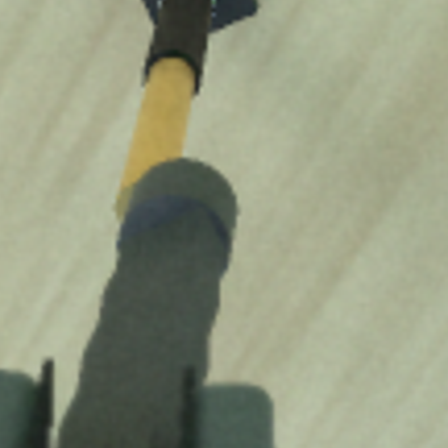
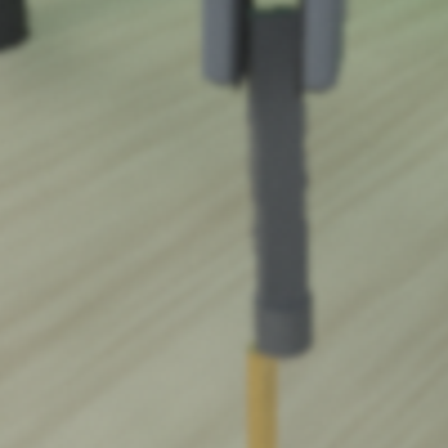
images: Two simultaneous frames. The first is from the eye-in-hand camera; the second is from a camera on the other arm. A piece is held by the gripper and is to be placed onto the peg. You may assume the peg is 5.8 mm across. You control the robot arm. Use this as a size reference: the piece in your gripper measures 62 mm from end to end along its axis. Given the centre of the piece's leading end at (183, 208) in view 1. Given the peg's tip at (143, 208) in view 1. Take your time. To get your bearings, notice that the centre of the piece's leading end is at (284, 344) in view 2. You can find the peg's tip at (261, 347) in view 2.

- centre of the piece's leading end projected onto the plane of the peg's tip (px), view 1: (184, 205)
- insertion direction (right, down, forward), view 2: [0.02, 0.75, 0.66]
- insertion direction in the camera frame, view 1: [0.05, -0.38, 0.92]

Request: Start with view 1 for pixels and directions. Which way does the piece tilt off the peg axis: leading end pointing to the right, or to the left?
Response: right

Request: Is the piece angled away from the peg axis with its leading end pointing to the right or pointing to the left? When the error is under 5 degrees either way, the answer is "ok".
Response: ok
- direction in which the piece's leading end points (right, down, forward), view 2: [0.05, 0.76, 0.65]
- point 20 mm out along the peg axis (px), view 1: (125, 295)
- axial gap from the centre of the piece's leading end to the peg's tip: 1 mm

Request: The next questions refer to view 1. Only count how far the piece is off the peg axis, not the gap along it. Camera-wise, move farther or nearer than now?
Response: Farther

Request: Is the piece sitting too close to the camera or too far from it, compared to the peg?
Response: Too close
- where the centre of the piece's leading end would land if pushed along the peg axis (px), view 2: (284, 347)
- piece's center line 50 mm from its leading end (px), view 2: (275, 83)
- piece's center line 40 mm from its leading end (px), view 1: (135, 402)
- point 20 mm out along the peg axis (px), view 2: (261, 250)
